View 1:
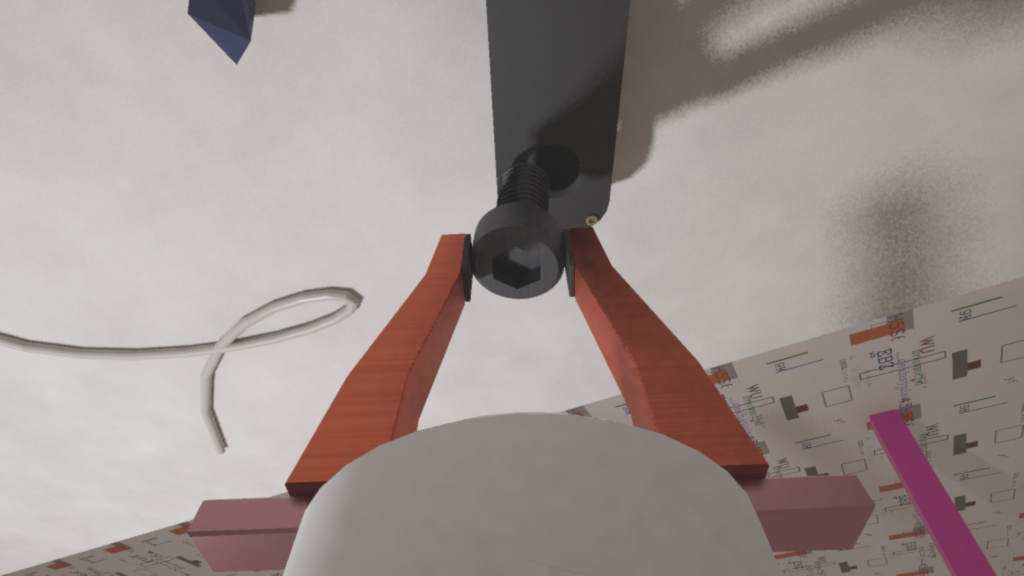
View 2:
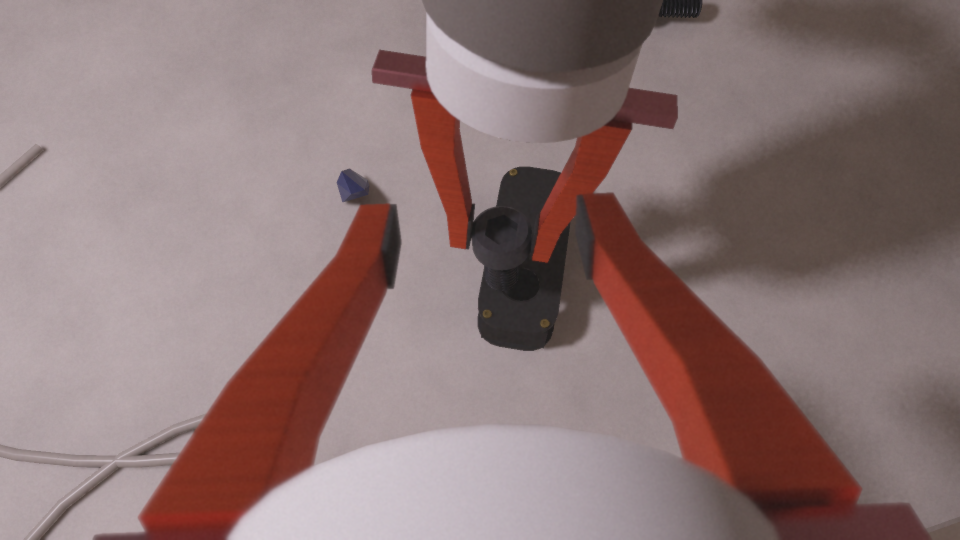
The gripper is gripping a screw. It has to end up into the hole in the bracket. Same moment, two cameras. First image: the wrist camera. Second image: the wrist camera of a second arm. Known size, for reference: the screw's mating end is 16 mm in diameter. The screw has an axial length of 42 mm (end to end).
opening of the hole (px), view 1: (553, 171)
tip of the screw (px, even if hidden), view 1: (524, 183)
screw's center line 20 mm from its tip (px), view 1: (521, 220)
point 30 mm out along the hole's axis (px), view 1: (556, 226)
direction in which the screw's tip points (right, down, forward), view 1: [0.07, -0.67, 0.74]
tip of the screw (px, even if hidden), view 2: (501, 276)
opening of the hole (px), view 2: (521, 282)
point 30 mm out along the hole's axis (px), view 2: (525, 251)
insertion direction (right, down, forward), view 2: [-0.01, 0.46, 0.89]
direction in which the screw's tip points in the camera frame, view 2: [0.03, 0.47, 0.88]
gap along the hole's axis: 5.2 mm
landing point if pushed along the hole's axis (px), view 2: (501, 281)
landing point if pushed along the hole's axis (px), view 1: (524, 174)
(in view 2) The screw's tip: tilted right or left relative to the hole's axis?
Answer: right
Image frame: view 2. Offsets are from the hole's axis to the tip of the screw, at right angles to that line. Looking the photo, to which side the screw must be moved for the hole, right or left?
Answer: Right
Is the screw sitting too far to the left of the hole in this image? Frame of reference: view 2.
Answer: Yes
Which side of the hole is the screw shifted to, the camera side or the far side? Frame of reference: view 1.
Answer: The far side, 0.9 mm.
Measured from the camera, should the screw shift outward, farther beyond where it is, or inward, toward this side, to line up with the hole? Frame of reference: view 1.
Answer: Inward
